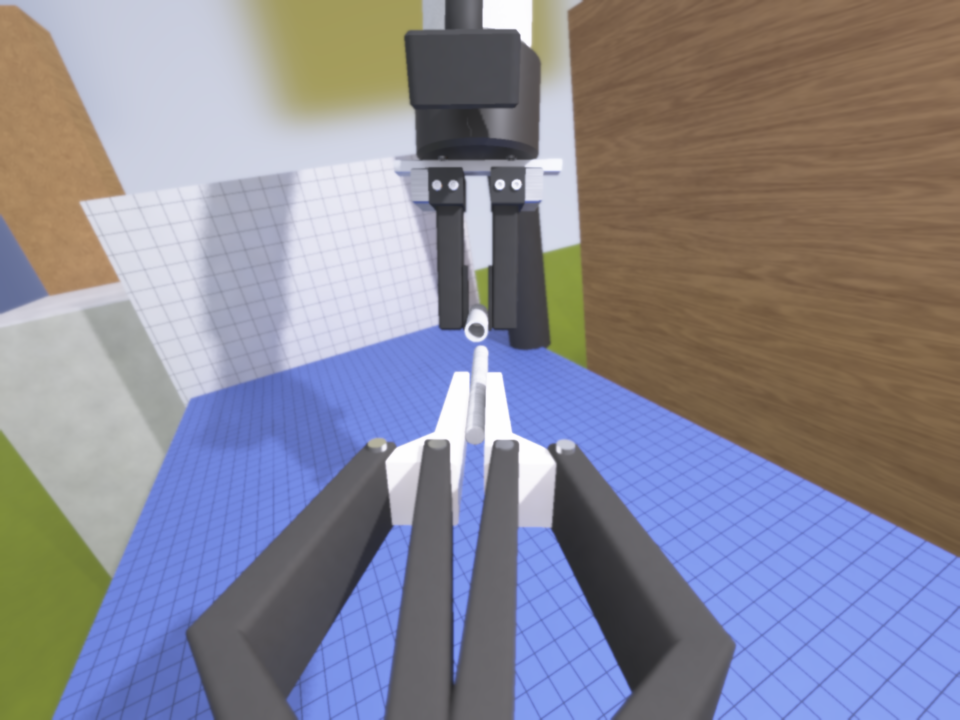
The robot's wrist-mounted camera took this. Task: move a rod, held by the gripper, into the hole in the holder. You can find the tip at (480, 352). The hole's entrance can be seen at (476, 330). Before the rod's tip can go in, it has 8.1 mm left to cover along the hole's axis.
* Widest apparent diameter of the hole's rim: 17 px
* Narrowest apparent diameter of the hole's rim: 17 px
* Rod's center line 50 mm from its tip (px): (477, 398)
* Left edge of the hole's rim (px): (467, 330)
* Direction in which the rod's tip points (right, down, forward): [0.03, -0.36, 0.93]
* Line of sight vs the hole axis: 15 deg
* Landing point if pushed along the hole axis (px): (481, 347)
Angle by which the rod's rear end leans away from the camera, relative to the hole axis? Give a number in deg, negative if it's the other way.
2
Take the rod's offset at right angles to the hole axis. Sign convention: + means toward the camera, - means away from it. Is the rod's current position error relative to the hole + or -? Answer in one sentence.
The error is -.
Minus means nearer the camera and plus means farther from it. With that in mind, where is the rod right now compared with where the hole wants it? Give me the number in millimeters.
+8 mm
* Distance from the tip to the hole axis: 0.9 cm
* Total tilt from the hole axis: 2 deg
